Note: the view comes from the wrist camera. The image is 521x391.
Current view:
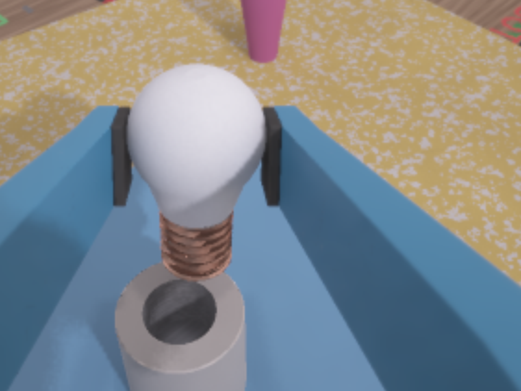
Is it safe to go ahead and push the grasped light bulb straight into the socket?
No. Tilt the grasped light bulb's upper end 4 degrees left and 6 degrees closer to the camera, pivoting on its lower end. Shift the grasped light bulb 5.4 mm left and 8.4 mm closer to the camera. Then guide it straight in.

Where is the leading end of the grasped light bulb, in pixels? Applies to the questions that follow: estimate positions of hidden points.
(196, 255)

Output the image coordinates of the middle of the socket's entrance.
(179, 310)

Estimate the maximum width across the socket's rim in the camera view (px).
75 px

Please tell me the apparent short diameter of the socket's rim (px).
65 px

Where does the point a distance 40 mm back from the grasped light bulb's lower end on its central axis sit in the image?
(196, 114)

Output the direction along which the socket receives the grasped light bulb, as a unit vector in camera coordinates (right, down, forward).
[0.06, 0.78, 0.62]

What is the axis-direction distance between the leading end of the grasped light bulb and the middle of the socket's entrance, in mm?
8.4 mm

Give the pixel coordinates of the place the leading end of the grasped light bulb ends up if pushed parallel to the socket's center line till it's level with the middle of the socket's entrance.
(198, 277)
